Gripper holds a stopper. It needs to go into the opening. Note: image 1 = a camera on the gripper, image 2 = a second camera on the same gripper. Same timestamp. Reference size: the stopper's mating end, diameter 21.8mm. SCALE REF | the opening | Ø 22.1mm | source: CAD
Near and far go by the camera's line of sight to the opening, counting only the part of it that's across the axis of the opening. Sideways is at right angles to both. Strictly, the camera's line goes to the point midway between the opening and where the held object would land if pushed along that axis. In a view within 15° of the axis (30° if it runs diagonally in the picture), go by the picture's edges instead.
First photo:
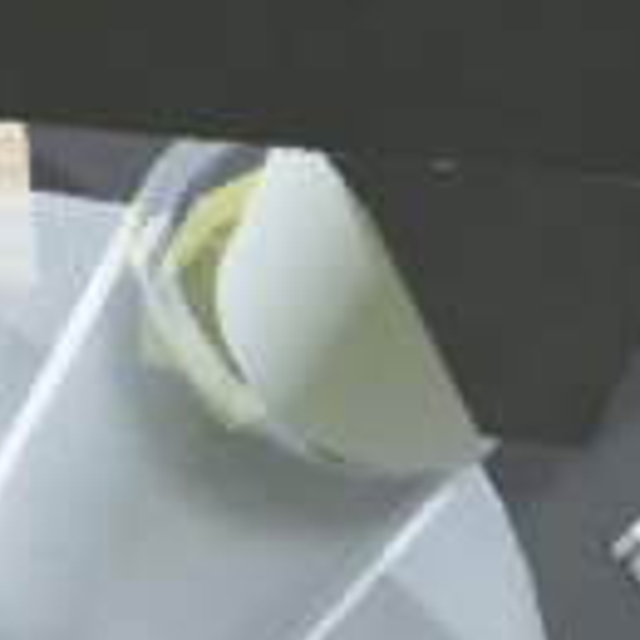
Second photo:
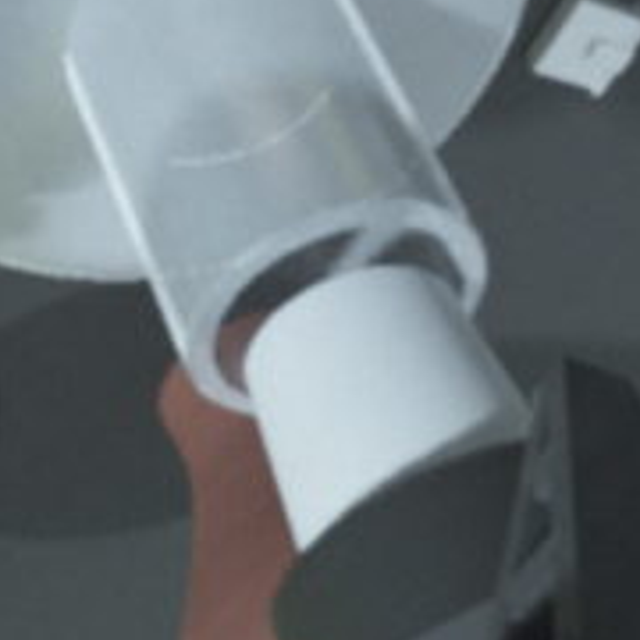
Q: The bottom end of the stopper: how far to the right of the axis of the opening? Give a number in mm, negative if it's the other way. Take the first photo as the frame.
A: 2.7
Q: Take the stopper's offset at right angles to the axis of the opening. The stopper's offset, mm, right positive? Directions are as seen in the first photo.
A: 2.7 mm
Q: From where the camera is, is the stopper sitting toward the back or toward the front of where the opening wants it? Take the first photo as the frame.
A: front
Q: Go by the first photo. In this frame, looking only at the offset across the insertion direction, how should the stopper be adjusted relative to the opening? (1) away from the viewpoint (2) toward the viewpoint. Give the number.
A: 1
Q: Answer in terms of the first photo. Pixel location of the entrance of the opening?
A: (342, 288)
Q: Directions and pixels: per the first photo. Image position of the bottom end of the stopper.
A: (365, 335)
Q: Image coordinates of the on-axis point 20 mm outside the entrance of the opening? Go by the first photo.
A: (500, 65)
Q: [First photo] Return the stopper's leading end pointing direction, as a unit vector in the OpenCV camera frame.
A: [-0.46, 0.42, 0.78]
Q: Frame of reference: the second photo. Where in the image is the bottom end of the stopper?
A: (353, 344)
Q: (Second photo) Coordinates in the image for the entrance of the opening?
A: (343, 321)
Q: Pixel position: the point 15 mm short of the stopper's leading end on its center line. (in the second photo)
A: (422, 488)
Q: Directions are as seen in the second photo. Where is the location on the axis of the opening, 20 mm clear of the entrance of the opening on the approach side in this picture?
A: (438, 521)
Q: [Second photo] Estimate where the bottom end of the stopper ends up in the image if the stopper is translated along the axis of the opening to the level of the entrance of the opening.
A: (353, 343)
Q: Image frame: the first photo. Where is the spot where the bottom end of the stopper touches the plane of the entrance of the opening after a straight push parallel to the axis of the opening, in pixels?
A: (364, 336)
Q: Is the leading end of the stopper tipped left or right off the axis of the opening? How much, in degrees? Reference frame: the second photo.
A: 0°
